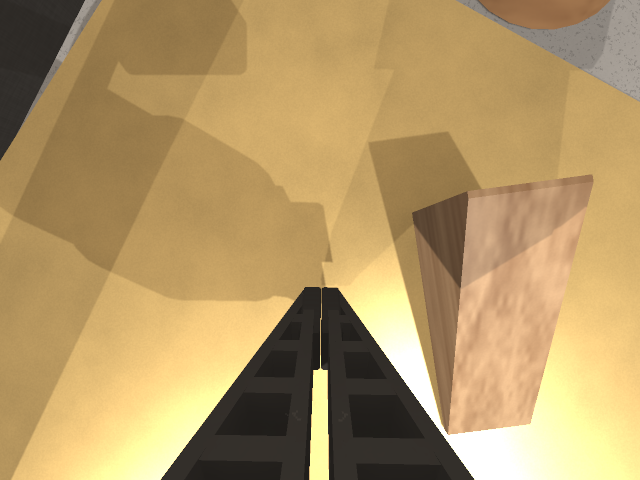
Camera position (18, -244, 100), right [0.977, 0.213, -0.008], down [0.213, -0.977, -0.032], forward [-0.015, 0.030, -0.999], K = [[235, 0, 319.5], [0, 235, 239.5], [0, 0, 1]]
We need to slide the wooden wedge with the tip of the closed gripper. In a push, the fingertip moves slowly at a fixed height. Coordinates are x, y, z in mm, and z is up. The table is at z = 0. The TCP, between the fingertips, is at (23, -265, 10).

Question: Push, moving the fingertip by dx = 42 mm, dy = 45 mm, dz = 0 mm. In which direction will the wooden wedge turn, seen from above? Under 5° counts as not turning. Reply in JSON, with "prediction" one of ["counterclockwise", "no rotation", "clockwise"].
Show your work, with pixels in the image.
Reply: The push goes from (321, 304) to (453, 212).
In the image, it goes mostly right.
The center of mass is at (483, 288). Projected to the push's height, it's at (478, 287).
The push's line passes above the center of mass.
Pushing right, above the center of mass, turns it clockwise.
Answer: {"prediction": "clockwise"}

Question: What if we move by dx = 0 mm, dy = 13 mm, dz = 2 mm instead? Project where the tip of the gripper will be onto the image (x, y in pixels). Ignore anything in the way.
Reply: (328, 270)

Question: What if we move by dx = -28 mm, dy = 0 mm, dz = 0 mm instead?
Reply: (250, 288)
